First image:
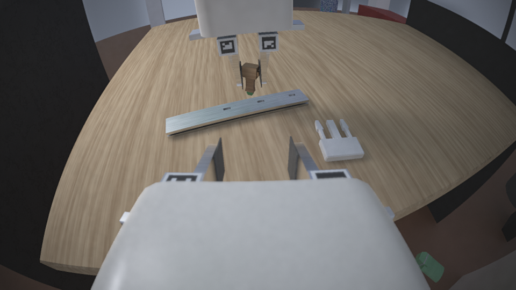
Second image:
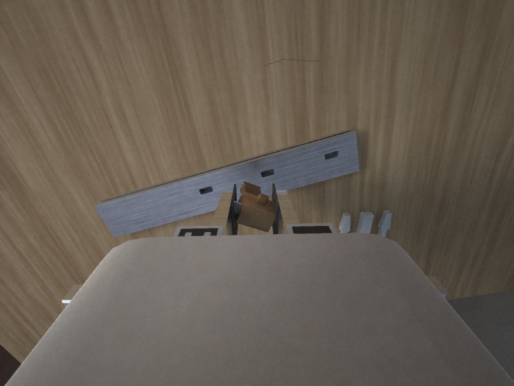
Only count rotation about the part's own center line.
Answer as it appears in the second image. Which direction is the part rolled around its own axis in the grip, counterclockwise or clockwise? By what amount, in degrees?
25° clockwise

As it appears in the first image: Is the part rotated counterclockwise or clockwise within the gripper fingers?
clockwise
